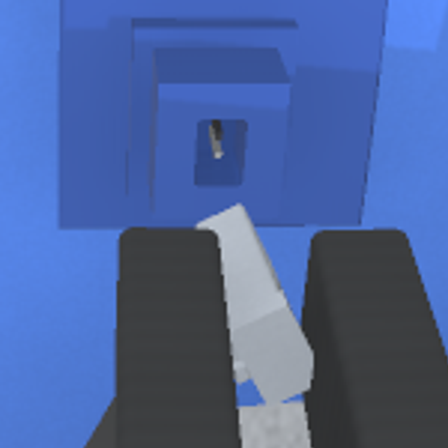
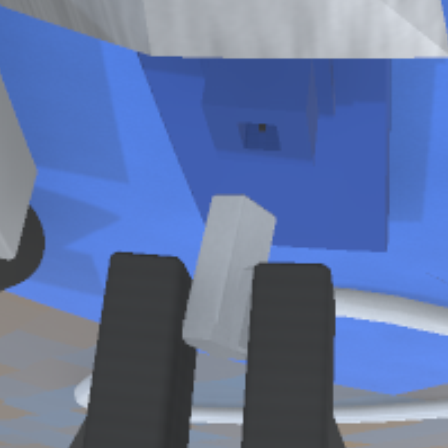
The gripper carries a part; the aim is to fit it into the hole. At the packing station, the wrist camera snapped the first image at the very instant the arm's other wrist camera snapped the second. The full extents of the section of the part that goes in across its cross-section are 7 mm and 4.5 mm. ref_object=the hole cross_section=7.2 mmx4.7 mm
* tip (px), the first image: (232, 242)
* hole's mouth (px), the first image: (220, 153)
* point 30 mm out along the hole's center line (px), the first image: (264, 349)
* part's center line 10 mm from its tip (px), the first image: (257, 304)
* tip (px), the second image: (245, 205)
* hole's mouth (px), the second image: (259, 137)
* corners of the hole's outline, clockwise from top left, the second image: (236, 122), (276, 124), (281, 151), (243, 148)
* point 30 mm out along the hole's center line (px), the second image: (229, 373)
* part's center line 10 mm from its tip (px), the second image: (227, 286)
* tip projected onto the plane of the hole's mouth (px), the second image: (256, 125)
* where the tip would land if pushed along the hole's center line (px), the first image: (219, 181)
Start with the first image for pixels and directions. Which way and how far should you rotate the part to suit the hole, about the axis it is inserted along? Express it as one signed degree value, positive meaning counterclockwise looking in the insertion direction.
-27°
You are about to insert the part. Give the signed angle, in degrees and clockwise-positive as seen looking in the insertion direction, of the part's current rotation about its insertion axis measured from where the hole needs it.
-27°
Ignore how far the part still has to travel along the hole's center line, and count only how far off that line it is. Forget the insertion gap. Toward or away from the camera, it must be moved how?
Toward the camera
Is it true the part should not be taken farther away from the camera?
Yes
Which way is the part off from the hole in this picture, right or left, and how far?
Left, 0.6 mm
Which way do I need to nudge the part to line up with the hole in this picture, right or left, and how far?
Right, 0.6 mm
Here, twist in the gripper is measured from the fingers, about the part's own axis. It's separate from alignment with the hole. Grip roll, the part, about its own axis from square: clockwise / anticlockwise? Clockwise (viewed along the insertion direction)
anticlockwise
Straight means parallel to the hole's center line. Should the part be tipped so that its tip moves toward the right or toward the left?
Its tip should move toward the right.
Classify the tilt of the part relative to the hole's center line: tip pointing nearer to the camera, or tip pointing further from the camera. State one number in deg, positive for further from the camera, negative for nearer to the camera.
1
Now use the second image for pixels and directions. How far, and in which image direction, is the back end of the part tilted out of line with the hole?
4° to the left
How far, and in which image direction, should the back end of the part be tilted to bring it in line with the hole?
4° to the right
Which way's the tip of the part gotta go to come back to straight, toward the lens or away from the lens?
Away
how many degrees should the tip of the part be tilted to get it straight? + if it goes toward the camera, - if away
-3°
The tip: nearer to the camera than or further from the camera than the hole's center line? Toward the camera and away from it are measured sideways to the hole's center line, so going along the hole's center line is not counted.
nearer
